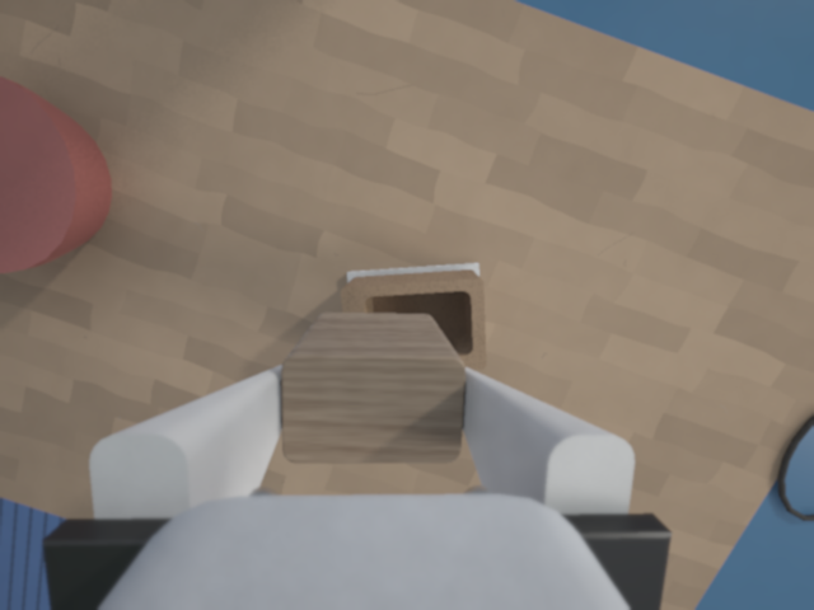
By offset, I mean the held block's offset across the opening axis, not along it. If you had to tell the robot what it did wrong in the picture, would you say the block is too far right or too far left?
I'd say it's too far left.
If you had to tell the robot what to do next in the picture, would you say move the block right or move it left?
I'd say move it right.
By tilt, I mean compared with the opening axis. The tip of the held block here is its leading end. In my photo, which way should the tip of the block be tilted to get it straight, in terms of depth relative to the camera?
Toward the camera
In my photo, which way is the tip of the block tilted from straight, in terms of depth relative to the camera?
Away from the camera
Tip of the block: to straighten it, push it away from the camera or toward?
Toward
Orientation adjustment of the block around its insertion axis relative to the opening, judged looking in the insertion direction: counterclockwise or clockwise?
counterclockwise
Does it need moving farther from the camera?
No.
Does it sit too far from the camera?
Yes.
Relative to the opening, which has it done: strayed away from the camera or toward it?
away
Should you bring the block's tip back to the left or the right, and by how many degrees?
The right, 5°
